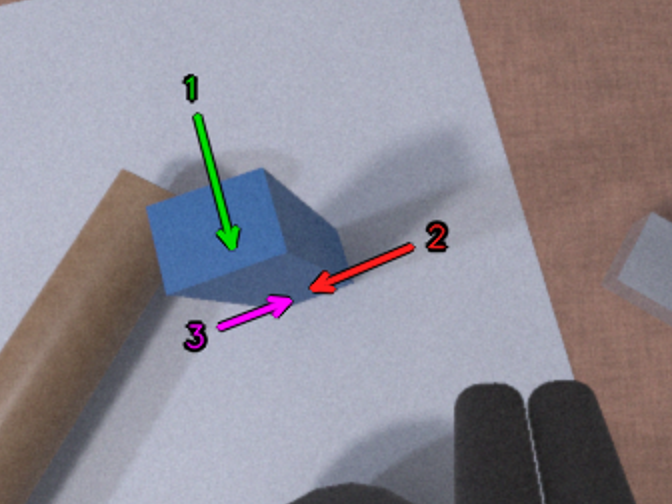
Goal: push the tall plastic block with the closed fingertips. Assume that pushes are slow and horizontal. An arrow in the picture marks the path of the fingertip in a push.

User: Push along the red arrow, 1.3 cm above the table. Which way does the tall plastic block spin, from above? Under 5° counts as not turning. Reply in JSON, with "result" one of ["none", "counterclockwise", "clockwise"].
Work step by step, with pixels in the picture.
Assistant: The push goes from [410, 247] to [314, 288].
In the picture, it goes mostly left.
The center of mass is at [274, 253]. Projected to the push's height, it's at [300, 265].
The push's line passes below the center of mass.
Pushing left, below the center of mass, turns it clockwise.
Answer: {"result": "clockwise"}
